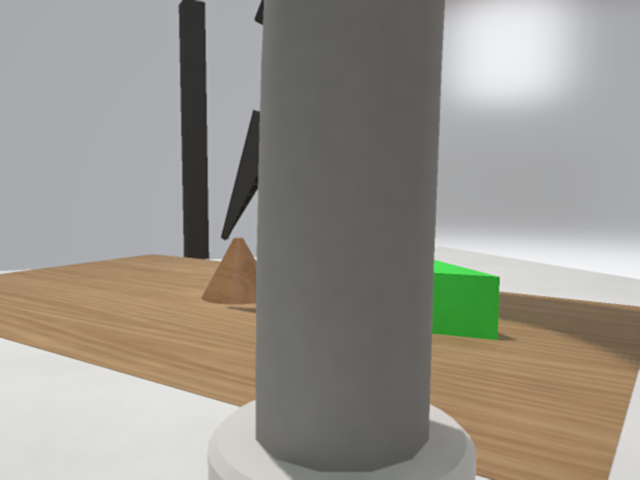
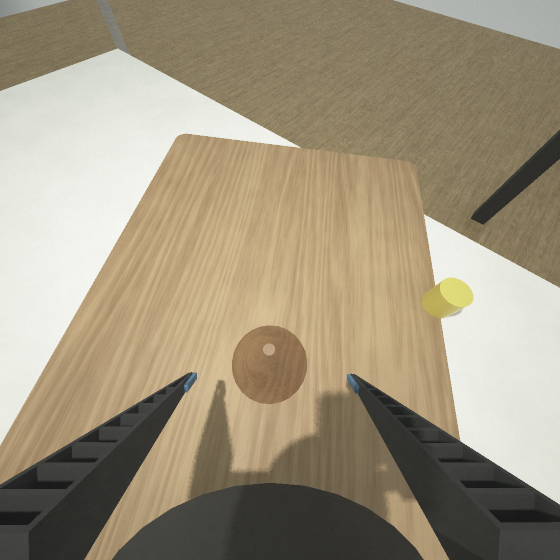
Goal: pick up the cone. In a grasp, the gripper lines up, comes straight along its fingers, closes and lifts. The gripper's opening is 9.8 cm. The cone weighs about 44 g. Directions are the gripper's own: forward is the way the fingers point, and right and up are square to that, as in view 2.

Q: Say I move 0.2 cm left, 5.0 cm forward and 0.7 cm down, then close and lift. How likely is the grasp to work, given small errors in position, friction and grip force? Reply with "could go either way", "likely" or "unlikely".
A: could go either way

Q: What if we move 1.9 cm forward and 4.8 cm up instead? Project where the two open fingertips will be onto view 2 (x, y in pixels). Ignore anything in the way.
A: [205, 298] and [341, 300]

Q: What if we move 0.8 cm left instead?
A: [185, 375] and [334, 376]

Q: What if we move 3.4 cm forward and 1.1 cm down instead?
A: [210, 370] and [333, 371]

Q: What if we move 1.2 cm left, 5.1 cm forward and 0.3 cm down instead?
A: [201, 352] and [315, 354]

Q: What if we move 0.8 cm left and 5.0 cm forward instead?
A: [205, 350] and [320, 351]

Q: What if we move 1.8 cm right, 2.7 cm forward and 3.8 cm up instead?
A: [233, 310] and [361, 312]

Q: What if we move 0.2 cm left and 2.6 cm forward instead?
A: [205, 360] and [334, 362]

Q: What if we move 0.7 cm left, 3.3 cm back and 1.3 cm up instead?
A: [162, 378] and [351, 380]
